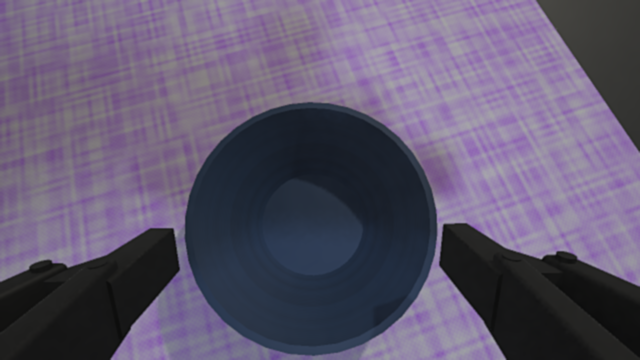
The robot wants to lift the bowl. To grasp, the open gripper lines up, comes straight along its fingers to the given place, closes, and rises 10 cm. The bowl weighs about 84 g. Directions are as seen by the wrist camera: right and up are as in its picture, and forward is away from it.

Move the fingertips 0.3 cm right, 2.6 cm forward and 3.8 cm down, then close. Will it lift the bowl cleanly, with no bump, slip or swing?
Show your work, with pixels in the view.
Open fingertips: (211, 316) and (424, 312)
Their height above the table: 2.5 cm
Way in: clear.
The fingers overlap it by 1.7 cm from their tips.
They meet a corner or a slope.
That's too steep for friction to hold.
Answer: No.

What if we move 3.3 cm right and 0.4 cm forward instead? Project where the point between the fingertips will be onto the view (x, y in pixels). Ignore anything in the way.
(393, 245)

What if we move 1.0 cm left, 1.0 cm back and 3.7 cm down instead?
(280, 359)

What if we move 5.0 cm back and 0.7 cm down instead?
(300, 339)
